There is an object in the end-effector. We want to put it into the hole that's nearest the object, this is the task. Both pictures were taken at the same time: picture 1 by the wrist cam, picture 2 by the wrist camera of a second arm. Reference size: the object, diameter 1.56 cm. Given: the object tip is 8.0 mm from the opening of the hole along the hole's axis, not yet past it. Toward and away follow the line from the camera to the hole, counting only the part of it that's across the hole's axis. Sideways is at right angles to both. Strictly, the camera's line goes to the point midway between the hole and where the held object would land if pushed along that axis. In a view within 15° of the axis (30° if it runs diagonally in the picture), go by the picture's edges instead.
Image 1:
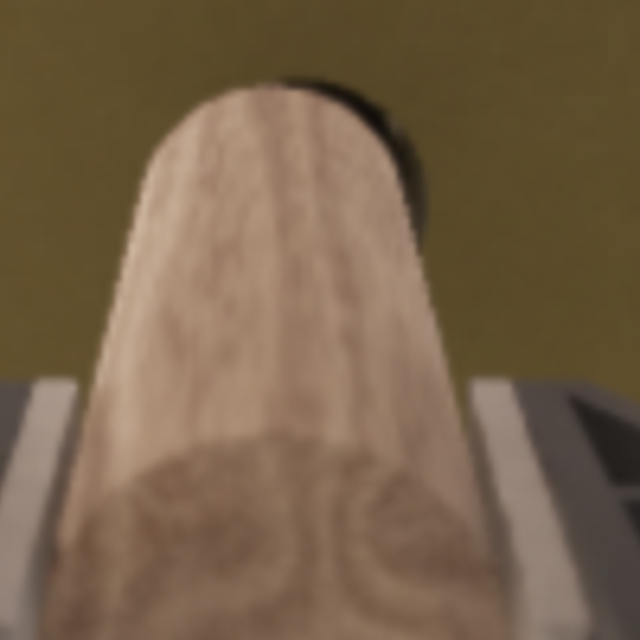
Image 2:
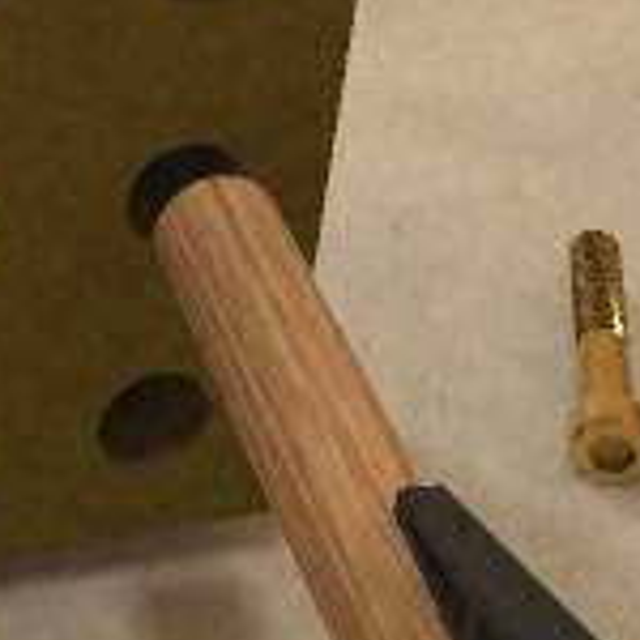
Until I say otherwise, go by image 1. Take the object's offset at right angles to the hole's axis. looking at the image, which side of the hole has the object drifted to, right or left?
left
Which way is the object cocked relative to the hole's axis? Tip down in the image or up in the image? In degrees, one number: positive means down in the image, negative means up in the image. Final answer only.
-6.1
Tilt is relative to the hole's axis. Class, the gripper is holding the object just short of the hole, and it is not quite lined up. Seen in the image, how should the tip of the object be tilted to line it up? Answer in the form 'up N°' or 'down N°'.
down 6.1°
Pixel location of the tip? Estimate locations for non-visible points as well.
(271, 212)
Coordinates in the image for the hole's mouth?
(302, 206)
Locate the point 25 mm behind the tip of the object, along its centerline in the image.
(272, 290)
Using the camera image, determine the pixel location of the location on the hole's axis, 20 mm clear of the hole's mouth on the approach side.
(307, 225)
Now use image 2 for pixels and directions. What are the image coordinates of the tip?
(211, 220)
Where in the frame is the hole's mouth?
(184, 196)
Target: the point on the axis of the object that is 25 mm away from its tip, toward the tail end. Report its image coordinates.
(273, 346)
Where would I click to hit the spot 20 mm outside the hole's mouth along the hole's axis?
(247, 291)
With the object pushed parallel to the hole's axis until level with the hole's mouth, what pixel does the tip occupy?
(186, 183)
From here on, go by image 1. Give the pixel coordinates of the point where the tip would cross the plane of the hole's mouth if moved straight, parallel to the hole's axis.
(271, 205)
